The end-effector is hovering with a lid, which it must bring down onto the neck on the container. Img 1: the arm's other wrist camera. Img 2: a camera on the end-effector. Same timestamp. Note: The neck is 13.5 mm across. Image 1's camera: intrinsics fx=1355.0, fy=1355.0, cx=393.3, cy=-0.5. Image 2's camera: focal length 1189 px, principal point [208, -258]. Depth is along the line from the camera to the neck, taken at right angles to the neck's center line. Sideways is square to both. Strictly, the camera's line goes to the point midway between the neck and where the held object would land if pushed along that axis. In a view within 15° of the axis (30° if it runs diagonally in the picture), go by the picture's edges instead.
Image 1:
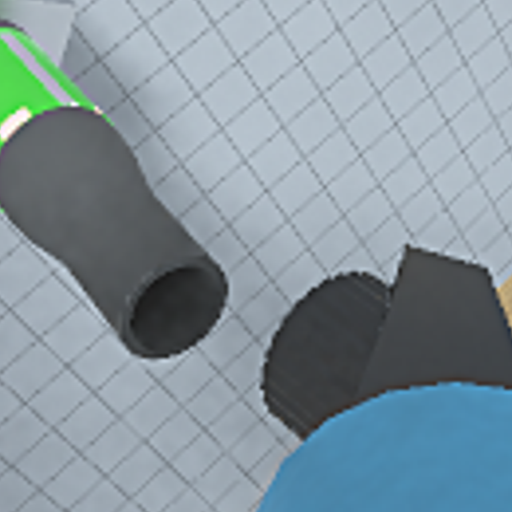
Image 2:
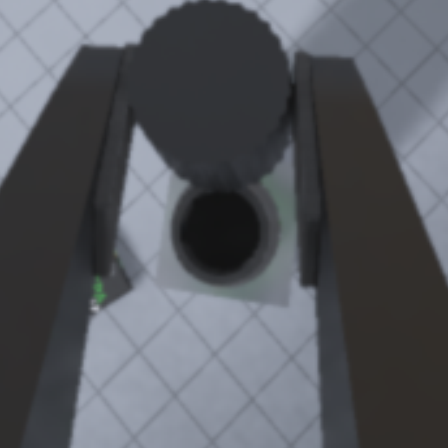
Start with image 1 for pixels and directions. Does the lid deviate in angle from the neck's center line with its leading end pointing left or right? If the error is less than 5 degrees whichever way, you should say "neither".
left

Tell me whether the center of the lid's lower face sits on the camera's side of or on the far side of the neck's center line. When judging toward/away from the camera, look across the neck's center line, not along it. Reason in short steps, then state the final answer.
Leading end at [328, 347], neck at [176, 309]
Gap along the axis ≈ 10.6 mm
Pushed straight on, it lands at [280, 297]
Its miss has a component of 62.6 px away from the camera
Scale that way ≈ 6.03 px/mm
Offset = 62.6 / 6.03 = 10.4 mm
Answer: far side

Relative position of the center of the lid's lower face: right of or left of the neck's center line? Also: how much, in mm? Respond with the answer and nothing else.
right, 9.7 mm
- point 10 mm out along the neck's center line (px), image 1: [217, 359]
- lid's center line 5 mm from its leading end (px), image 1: [356, 369]
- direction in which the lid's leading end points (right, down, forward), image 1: [-0.67, -0.32, 0.67]
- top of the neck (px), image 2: [220, 231]
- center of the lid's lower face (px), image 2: [222, 116]
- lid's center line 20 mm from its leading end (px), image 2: [209, 82]
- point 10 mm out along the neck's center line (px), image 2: [217, 232]
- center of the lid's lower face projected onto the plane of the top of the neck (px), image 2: [224, 121]
